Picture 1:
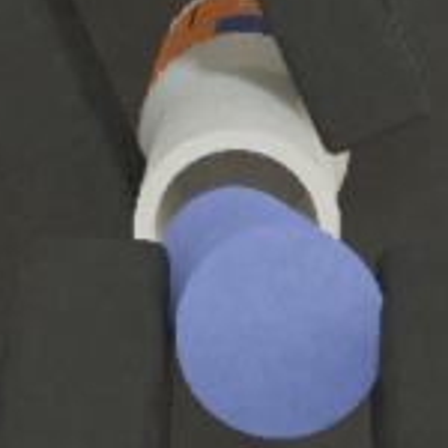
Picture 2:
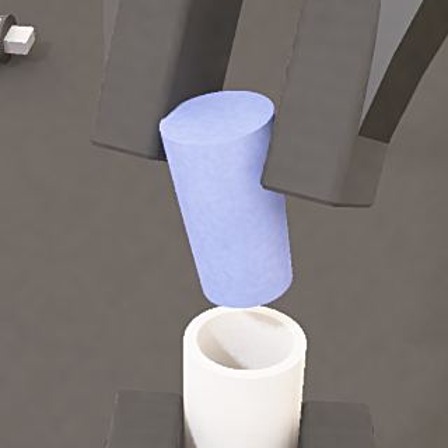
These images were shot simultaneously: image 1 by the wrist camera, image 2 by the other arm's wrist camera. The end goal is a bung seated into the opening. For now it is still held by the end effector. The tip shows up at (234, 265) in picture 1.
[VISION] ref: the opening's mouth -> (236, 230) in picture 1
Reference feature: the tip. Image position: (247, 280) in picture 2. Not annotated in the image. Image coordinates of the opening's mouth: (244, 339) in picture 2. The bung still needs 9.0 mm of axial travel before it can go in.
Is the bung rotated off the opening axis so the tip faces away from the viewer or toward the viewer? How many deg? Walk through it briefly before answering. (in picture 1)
Tip at (234, 265)
20 mm back along its center line: (275, 322)
If it were straight, that would be at (227, 360)
The difference has a component of 40.7 px toward the viewer
At about 15.8 px/mm, that's 40.7 / 15.8 = 2.6 mm
Its rear end leans asin(2.6 / 20) = 7° that way, so its tip points away from the viewer
Final answer: Away, 7°
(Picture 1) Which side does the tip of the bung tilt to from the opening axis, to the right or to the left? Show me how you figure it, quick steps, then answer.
Tip at (234, 265)
20 mm back along its center line: (275, 322)
If it were straight, that would be at (227, 360)
The difference has a component of 45.0 px to the right
At about 16.35 px/mm, that's 45.0 / 16.35 = 2.8 mm
Its rear end leans asin(2.8 / 20) = 8° that way, so its tip points to the left
Final answer: Left
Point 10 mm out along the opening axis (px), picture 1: (233, 269)
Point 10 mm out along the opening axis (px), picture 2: (247, 274)
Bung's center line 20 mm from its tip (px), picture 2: (220, 137)
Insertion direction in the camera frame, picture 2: [0.01, 0.86, 0.50]
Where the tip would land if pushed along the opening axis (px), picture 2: (244, 339)
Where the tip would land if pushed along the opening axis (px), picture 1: (237, 230)
